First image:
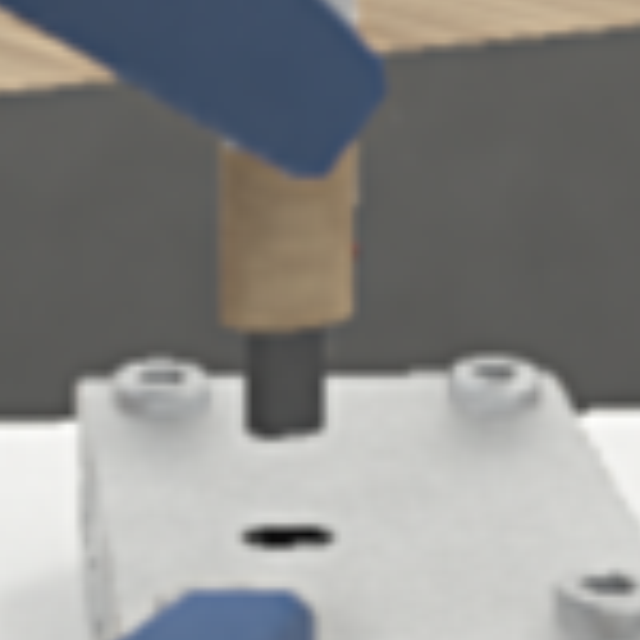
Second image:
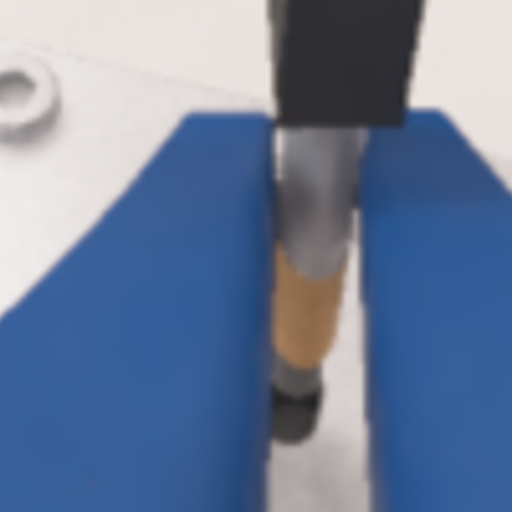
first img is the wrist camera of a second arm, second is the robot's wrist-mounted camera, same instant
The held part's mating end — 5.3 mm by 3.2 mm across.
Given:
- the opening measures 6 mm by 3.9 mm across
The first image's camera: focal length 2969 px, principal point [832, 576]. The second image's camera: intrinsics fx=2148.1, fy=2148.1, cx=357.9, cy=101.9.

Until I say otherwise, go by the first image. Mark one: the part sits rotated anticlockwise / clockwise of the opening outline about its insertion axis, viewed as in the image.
anticlockwise

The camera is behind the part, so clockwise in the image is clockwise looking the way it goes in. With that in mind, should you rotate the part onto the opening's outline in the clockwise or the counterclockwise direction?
Rotate it in the clockwise direction.
